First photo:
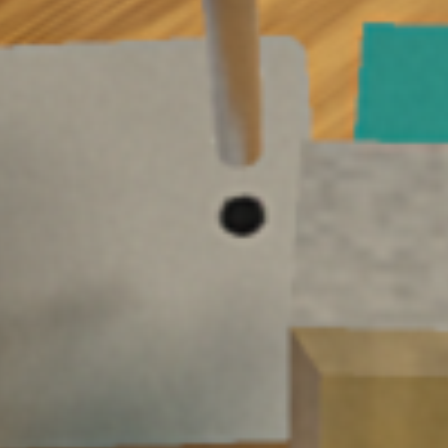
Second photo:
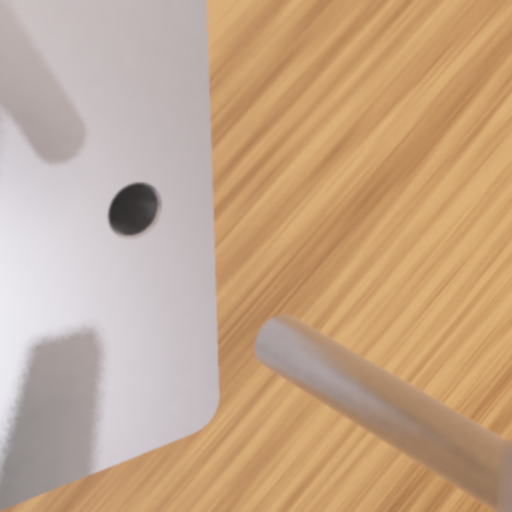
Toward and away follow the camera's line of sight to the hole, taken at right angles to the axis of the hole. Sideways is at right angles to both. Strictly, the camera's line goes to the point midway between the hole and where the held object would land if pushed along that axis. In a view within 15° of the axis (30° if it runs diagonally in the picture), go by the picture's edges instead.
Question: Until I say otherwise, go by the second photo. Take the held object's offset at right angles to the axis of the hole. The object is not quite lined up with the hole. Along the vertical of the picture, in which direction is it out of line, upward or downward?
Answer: Downward
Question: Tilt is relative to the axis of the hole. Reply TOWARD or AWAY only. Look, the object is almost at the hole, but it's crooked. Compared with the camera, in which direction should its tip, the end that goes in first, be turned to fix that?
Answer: TOWARD
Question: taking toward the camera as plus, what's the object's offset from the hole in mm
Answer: -3.7 mm
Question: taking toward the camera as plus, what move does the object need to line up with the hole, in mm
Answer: +3.7 mm
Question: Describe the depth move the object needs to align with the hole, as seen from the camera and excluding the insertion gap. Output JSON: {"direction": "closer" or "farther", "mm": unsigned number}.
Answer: {"direction": "closer", "mm": 3.7}
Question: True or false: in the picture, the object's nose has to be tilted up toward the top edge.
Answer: True
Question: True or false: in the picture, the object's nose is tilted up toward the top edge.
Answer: False
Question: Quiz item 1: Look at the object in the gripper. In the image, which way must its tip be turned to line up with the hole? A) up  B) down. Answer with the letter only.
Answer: A
